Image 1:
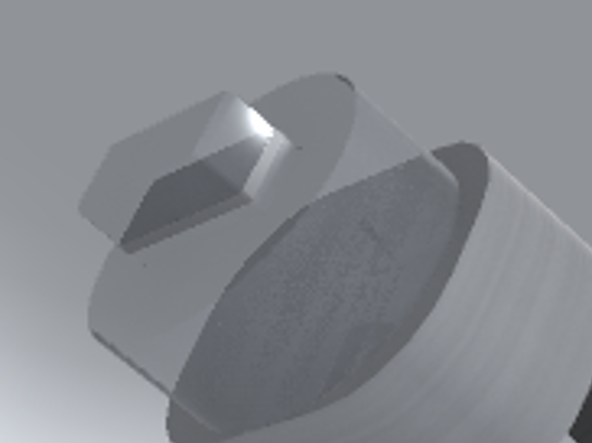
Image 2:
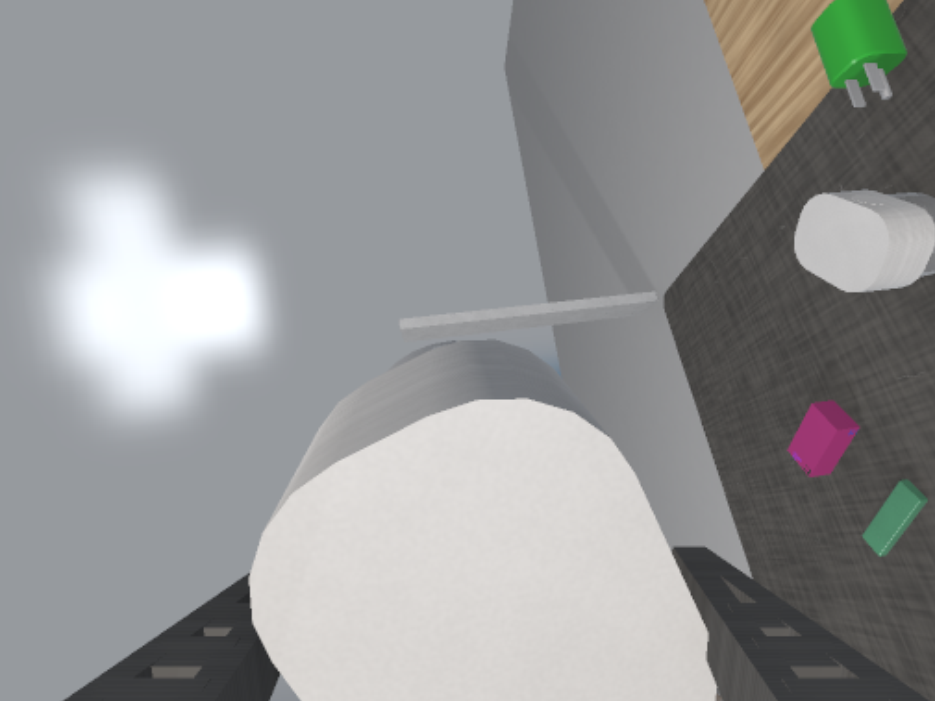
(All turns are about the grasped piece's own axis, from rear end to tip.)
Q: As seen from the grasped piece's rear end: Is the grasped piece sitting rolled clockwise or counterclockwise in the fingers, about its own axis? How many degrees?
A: 26° counterclockwise

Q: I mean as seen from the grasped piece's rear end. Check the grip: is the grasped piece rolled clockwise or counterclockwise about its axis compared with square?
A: Counterclockwise
